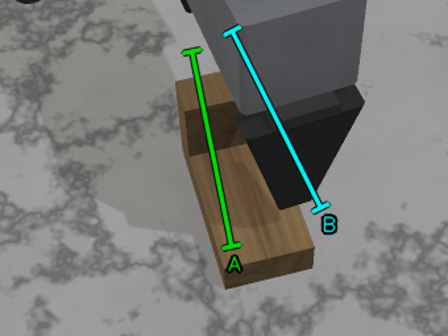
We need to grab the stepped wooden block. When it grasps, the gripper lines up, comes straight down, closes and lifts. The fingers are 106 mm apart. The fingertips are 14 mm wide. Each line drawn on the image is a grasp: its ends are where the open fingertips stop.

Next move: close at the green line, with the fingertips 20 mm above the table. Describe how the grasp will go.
It's held firmly, and lifts cleanly.
